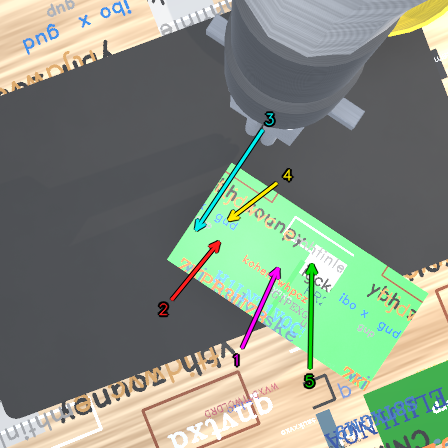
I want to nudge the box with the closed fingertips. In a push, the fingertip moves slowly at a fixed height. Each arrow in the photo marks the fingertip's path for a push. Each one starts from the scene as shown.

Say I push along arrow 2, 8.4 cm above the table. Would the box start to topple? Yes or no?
No

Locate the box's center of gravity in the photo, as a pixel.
(285, 268)

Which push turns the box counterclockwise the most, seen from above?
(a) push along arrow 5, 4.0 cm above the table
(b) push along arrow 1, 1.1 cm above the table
(a)
